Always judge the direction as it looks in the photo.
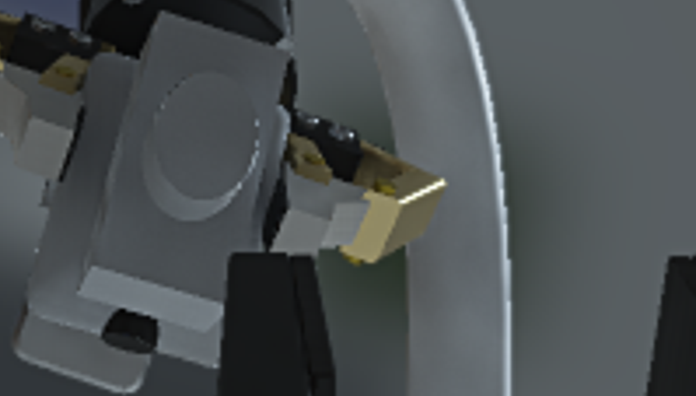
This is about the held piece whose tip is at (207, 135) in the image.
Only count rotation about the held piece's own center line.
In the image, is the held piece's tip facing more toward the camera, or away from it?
toward
